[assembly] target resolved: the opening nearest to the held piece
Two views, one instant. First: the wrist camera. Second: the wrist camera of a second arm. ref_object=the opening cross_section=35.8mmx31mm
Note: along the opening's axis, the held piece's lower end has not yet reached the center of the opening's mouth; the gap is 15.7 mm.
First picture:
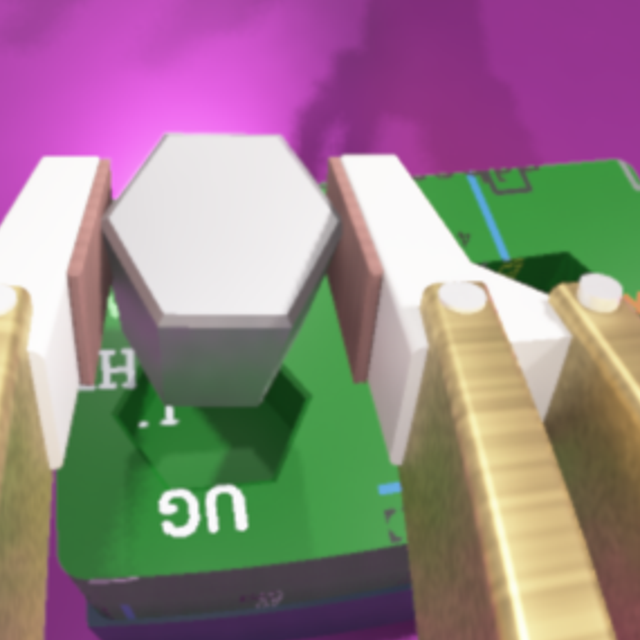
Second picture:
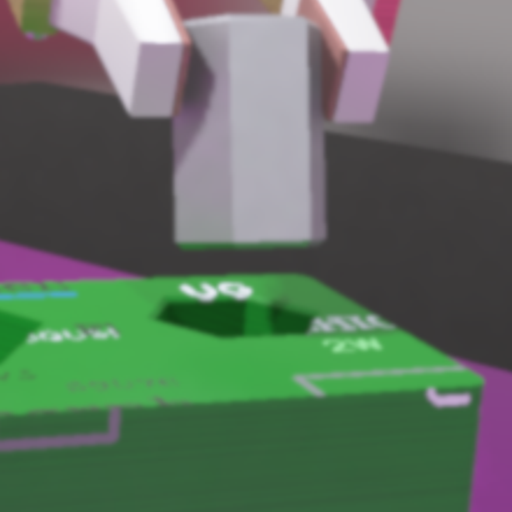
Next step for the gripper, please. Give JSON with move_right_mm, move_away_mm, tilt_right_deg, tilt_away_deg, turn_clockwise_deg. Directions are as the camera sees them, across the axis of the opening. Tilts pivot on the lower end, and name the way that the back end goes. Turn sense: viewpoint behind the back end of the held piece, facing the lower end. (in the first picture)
{"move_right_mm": 0.7, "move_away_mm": -6.6, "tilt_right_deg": -2, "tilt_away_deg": 12, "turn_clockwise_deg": -6}
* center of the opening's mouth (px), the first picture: (212, 406)
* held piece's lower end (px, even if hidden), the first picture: (210, 334)
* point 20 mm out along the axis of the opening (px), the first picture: (214, 355)
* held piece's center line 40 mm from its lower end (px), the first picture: (222, 233)
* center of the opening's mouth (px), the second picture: (235, 314)
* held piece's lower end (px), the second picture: (252, 246)
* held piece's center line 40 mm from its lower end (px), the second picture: (247, 42)
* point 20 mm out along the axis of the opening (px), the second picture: (241, 218)
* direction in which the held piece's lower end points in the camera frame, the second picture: [0.02, 1.00, 0.08]
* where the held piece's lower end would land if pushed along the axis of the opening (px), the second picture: (246, 323)
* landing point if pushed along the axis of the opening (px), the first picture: (209, 375)
